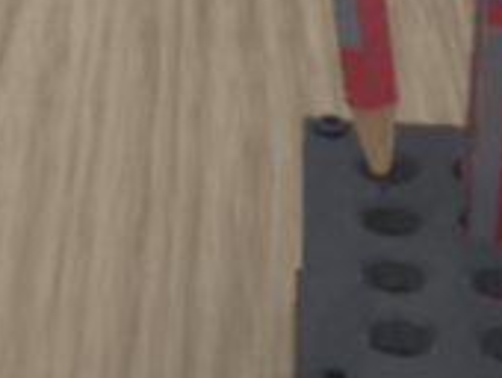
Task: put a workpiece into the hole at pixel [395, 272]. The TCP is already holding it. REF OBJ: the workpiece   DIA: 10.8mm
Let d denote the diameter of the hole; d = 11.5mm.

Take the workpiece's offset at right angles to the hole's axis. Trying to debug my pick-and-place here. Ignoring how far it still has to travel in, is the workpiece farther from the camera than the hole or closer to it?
Farther

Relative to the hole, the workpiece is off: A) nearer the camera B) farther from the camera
B

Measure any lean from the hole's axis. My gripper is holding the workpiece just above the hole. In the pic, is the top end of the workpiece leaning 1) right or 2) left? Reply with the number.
2

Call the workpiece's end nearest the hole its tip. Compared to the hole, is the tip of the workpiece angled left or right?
Right.

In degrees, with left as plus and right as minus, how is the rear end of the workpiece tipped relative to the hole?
+10°

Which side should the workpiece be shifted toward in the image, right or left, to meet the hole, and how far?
Right, 3.0 mm

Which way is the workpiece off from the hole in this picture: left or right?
left

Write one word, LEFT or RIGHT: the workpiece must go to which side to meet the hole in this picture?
RIGHT
